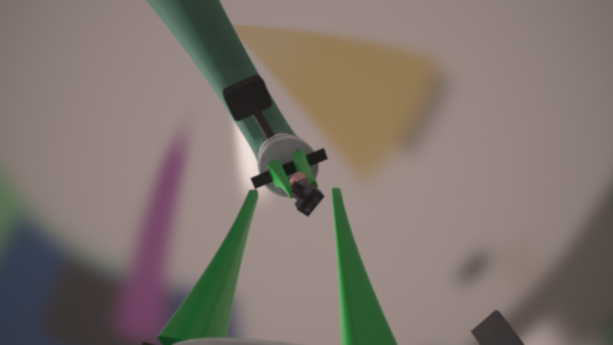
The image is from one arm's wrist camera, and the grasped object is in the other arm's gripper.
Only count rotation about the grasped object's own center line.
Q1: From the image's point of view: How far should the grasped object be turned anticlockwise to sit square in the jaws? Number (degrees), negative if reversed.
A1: -31
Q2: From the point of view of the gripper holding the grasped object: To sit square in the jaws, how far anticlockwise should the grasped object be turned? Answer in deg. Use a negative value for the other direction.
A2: 31
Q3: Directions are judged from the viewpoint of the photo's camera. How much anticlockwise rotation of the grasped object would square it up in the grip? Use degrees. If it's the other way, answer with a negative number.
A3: -31
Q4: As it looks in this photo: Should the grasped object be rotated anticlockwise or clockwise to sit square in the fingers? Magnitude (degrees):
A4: clockwise, 31°
